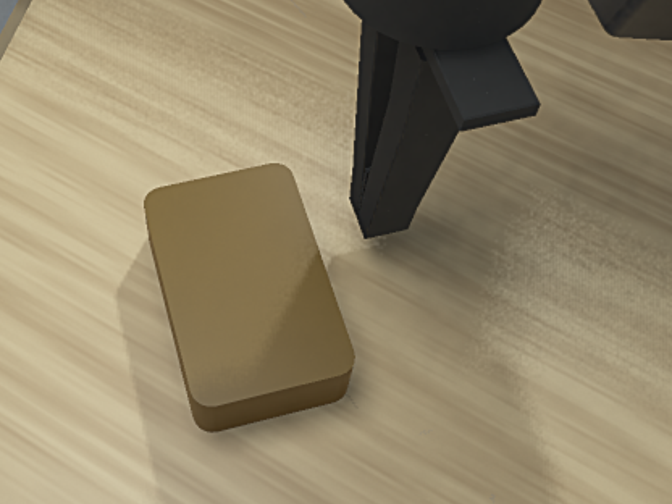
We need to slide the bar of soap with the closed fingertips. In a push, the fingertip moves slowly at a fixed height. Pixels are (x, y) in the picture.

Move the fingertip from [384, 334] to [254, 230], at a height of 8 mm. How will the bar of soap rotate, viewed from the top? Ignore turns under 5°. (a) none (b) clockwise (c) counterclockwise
c
